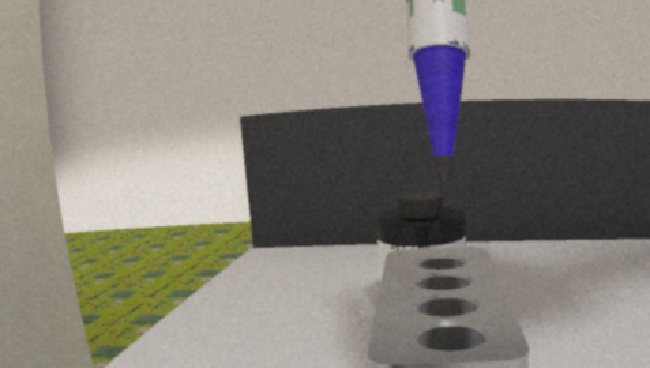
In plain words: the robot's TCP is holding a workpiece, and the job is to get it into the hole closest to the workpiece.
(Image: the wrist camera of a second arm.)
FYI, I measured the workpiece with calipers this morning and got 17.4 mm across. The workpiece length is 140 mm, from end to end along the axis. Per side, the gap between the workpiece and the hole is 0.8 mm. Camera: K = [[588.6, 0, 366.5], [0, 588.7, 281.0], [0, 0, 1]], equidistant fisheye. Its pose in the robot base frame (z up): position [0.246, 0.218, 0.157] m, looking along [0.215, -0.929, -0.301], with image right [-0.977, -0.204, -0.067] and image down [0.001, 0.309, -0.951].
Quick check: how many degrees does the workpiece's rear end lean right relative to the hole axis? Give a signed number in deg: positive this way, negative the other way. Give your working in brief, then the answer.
Bottom at (444, 193)
50 mm back along its center line: (437, 20)
If it were straight, that would be at (434, 3)
The difference has a component of 2.3 px right
At about 3.72 px/mm, that's 2.3 / 3.72 = 0.6 mm
Its rear end leans asin(0.6 / 50) = 1° that way, so its bottom points left
Final answer: 1
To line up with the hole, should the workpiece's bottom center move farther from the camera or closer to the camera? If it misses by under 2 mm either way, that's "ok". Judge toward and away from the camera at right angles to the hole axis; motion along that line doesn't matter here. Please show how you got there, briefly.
Bottom at (444, 193), hole at (450, 334)
Gap along the axis ≈ 40.0 mm
Pushed straight in, it lands at (448, 333)
Its miss has a component of 1.2 px farther from the camera
Scale that way ≈ 1.39 px/mm
Offset = 1.2 / 1.39 = 0.9 mm
Final answer: ok
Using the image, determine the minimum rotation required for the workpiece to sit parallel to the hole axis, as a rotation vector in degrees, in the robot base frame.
[-18, -1, 0]
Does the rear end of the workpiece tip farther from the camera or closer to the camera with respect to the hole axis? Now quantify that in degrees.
farther, 18 degrees
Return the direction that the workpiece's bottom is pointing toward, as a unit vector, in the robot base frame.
[-0.01, 0.31, -0.95]
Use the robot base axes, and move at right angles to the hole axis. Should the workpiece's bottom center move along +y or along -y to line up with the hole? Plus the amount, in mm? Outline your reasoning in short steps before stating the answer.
Move right ≈ 0.6 mm, along [-1.00, -0.08, 0.00]
Move farther from the camera ≈ -0.9 mm, along [0.08, -1.00, 0.00]
y: 0.6 × -0.08 + -0.9 × -1.0 = 0.9 mm
Final answer: +y, 0.9 mm
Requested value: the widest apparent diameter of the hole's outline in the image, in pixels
67 px
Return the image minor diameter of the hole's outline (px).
26 px
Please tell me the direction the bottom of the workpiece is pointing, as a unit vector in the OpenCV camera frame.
[0.01, 1.00, -0.01]
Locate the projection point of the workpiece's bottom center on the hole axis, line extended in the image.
(446, 193)
